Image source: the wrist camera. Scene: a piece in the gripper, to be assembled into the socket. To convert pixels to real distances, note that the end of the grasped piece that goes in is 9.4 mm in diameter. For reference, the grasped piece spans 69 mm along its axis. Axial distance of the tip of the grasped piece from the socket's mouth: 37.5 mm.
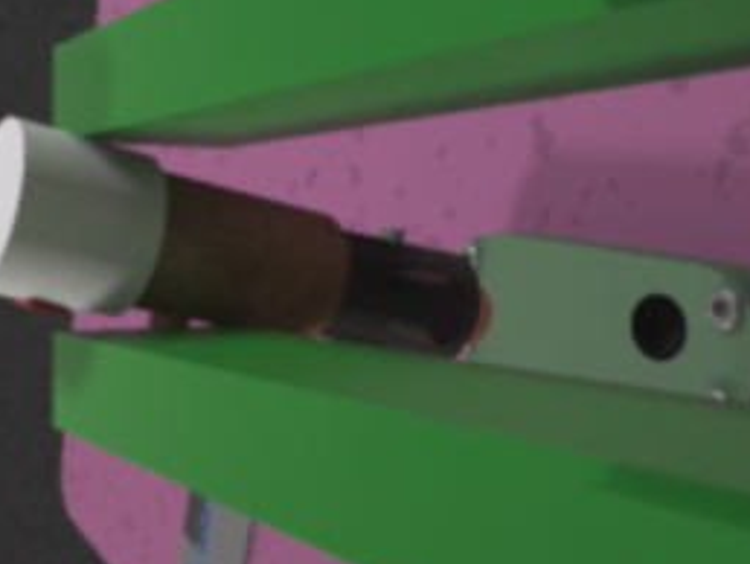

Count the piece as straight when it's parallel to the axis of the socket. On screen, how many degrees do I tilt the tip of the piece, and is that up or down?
12.2°, up
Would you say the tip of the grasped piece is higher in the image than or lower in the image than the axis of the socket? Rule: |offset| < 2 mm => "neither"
higher
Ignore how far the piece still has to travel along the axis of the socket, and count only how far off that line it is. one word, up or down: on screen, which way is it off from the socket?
up
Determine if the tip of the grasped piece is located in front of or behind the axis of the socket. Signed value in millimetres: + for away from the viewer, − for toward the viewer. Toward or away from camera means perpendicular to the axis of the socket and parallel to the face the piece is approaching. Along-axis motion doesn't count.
-1.8
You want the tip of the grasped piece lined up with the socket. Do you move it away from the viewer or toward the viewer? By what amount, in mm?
1.8 mm away
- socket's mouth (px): (658, 327)
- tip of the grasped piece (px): (471, 315)
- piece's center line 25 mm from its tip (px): (320, 280)
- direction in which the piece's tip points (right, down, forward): [0.89, 0.21, 0.41]
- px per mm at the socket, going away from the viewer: 5.5
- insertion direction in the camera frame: [0.90, 0.00, 0.43]
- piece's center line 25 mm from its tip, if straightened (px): (317, 322)
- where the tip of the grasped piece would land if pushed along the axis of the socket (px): (666, 307)
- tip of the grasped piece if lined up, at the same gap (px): (464, 337)
